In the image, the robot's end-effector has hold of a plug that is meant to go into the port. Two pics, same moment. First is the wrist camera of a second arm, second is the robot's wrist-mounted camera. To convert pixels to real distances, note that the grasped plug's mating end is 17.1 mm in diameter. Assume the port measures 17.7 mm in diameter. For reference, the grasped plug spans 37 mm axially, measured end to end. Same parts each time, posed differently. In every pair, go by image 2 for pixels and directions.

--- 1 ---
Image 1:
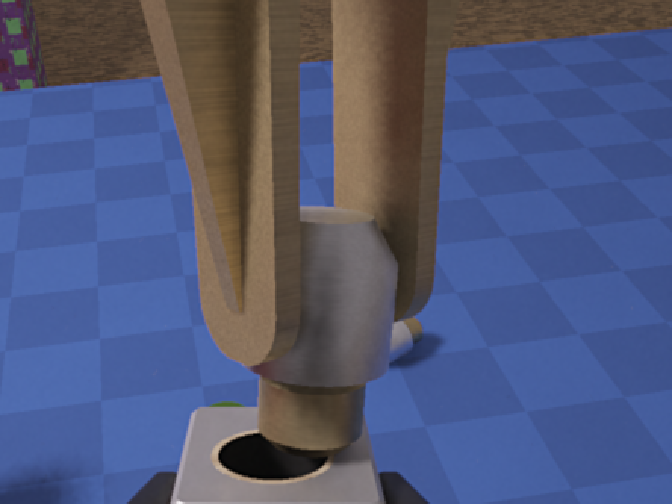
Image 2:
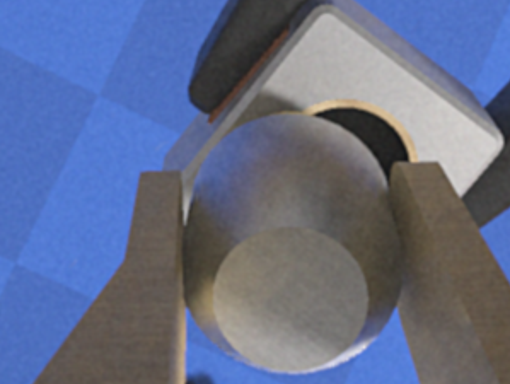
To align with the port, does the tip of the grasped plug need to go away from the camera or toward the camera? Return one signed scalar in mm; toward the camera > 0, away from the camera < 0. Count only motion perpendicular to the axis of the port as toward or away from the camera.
-1.8
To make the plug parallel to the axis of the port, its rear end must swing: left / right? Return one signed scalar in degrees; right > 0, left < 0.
+3
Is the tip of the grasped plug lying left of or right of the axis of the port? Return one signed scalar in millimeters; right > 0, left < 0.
-6.7
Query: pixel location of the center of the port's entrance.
x=343, y=171

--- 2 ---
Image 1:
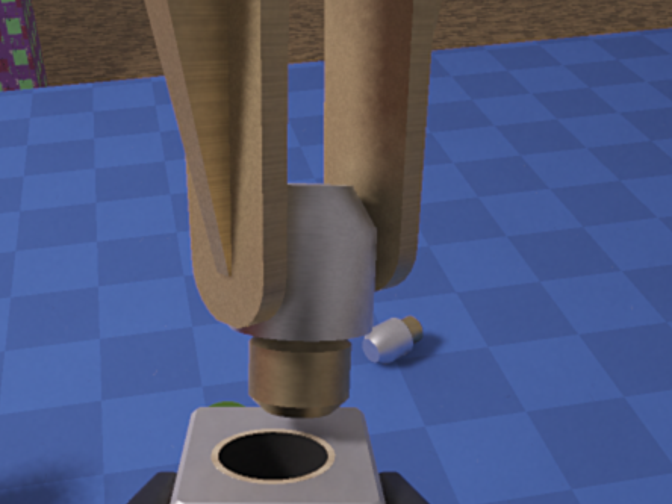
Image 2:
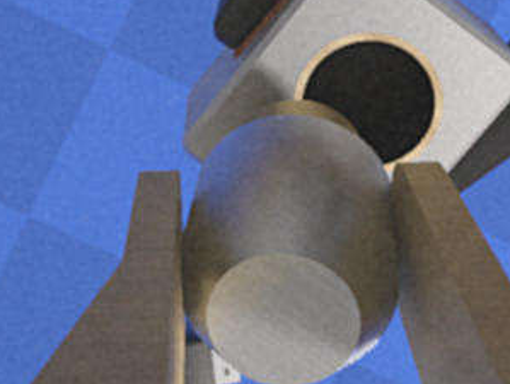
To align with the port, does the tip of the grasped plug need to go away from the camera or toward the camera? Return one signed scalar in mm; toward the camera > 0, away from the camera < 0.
+2.8
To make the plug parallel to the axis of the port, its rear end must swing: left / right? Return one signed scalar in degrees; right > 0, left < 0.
+7
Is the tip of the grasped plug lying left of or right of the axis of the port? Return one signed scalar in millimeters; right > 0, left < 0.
-10.3
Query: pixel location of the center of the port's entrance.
x=368, y=104
